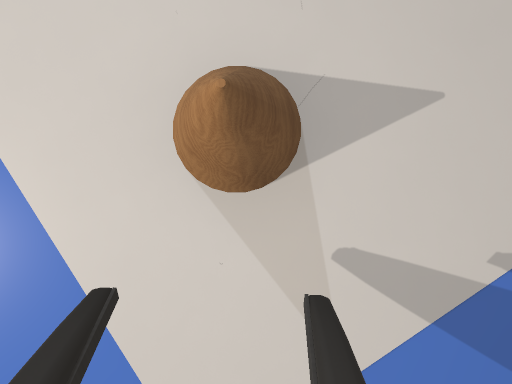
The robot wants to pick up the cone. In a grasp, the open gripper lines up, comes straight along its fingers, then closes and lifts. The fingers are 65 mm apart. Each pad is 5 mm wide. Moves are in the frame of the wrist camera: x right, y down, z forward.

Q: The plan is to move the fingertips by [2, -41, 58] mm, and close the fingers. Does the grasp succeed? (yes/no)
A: no

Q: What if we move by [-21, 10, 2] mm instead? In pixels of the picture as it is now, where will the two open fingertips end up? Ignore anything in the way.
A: [62, 319] and [244, 326]

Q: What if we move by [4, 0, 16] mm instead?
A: [142, 281] and [308, 287]
